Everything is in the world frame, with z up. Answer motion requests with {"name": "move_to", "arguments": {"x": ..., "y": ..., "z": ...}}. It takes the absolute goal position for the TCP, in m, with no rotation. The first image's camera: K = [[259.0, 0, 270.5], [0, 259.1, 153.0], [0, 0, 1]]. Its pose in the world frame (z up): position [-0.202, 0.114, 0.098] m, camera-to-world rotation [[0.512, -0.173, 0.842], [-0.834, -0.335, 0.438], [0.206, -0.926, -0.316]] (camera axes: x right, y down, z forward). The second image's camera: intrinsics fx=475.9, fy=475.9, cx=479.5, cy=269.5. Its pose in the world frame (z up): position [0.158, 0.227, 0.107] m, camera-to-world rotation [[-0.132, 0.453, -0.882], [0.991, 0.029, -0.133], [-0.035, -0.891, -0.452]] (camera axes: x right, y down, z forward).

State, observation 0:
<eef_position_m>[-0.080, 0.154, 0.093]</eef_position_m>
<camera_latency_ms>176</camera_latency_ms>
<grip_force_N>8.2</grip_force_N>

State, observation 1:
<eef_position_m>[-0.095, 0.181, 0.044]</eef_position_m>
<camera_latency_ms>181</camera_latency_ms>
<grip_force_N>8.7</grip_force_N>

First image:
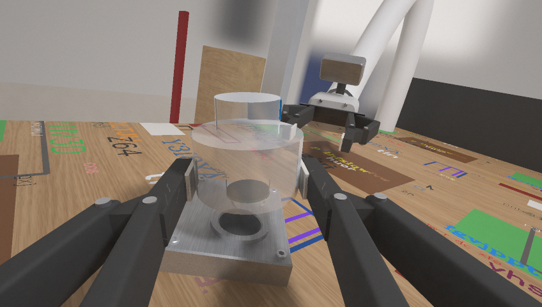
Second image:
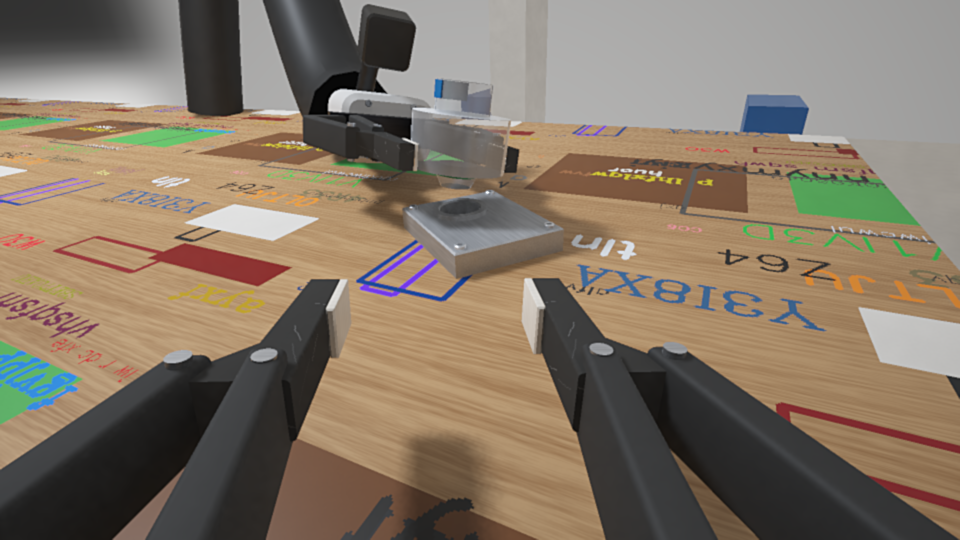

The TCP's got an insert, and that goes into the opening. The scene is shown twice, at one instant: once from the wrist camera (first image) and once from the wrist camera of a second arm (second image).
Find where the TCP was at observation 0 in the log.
[-0.080, 0.154, 0.093]

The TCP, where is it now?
[-0.095, 0.181, 0.044]

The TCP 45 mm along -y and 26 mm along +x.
{"name": "move_to", "arguments": {"x": -0.069, "y": 0.136, "z": 0.044}}

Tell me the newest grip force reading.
8.7 N
